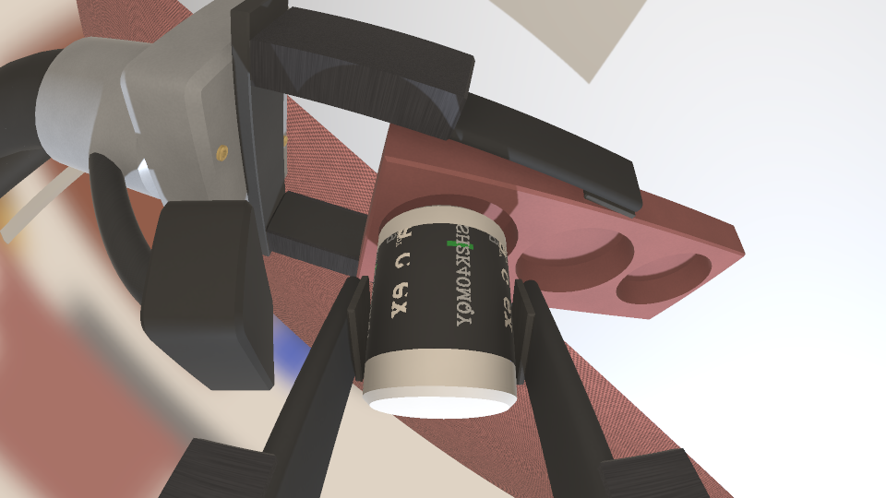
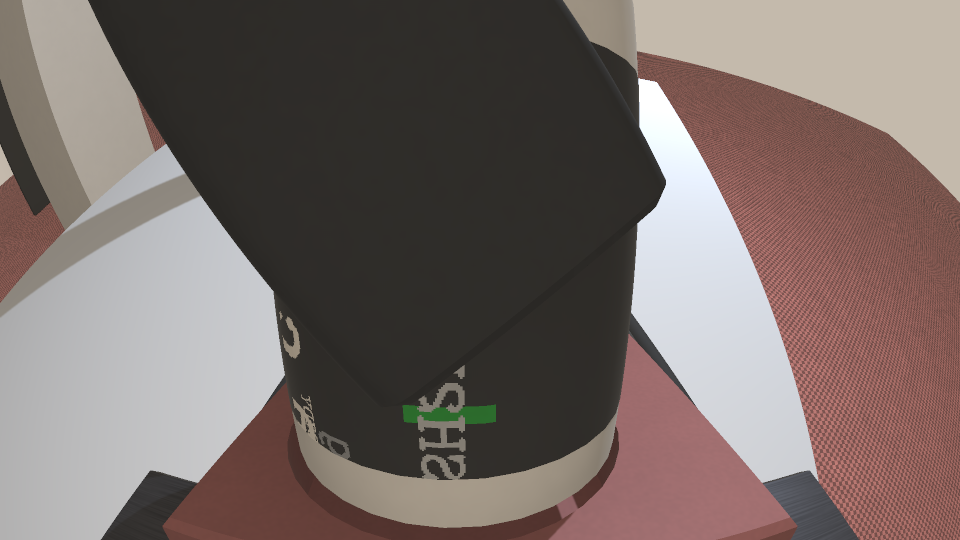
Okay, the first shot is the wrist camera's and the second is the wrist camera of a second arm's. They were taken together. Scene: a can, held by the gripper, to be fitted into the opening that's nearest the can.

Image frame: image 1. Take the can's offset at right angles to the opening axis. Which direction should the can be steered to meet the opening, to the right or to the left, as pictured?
It should be steered to the right.

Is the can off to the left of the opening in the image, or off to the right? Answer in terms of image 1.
It's off to the left.
